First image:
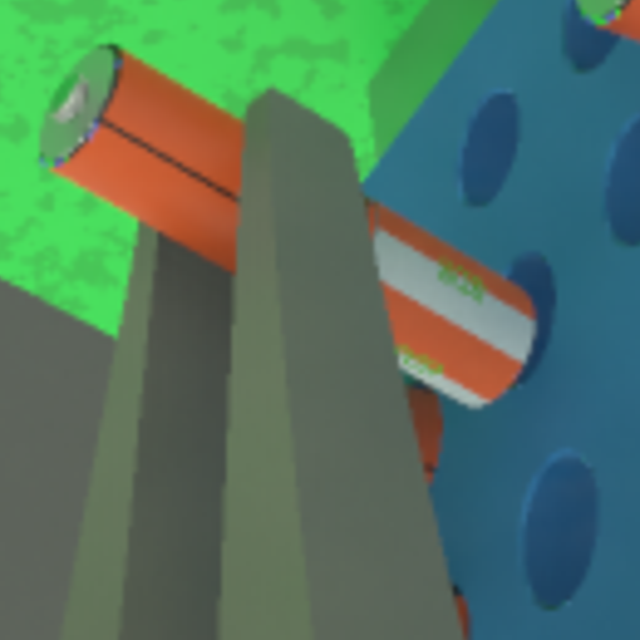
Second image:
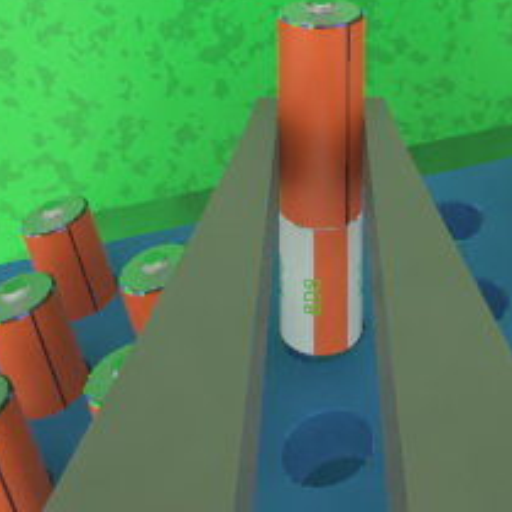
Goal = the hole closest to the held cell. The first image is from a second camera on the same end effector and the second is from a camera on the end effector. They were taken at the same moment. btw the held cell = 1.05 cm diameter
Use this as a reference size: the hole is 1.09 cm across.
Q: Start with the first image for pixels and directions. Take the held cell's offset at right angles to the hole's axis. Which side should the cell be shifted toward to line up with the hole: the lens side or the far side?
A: the far side
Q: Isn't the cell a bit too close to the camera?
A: Yes
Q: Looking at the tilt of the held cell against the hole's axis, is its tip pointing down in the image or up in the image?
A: down
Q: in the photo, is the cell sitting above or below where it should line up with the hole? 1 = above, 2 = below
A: 2
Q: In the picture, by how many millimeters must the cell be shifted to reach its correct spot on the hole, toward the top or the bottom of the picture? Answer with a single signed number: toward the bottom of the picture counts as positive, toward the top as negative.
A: -2.7 mm
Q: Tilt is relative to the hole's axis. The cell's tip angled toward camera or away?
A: away
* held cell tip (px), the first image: (493, 346)
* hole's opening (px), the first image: (518, 319)
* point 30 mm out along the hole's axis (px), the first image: (205, 222)
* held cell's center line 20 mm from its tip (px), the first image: (313, 240)
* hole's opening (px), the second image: (325, 331)
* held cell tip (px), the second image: (320, 330)
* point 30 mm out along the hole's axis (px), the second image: (271, 137)
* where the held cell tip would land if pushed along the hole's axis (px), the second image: (326, 351)
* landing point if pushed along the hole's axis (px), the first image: (526, 355)
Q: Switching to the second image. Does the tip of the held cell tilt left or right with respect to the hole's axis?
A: left
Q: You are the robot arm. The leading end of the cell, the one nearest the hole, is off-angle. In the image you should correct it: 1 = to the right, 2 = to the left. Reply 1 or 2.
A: 1
